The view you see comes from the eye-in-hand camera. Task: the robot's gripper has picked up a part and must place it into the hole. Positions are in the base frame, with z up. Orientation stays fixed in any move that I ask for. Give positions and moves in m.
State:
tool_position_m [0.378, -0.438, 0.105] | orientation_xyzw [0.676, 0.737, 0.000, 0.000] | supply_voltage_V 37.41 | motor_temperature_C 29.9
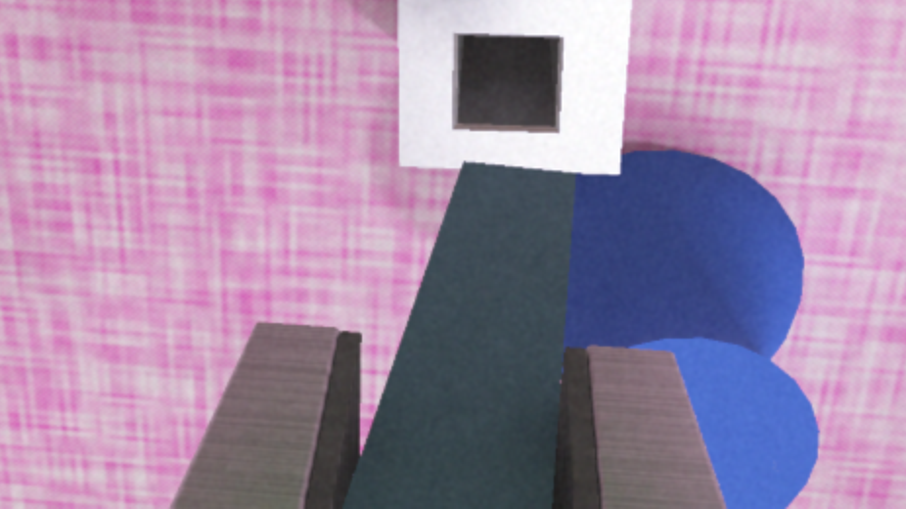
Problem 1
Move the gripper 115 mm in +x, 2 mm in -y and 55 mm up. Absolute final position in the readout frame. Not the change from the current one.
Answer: [0.493, -0.440, 0.160]
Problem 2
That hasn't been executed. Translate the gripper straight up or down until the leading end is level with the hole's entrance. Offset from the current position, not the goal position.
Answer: [0.000, 0.000, -0.030]
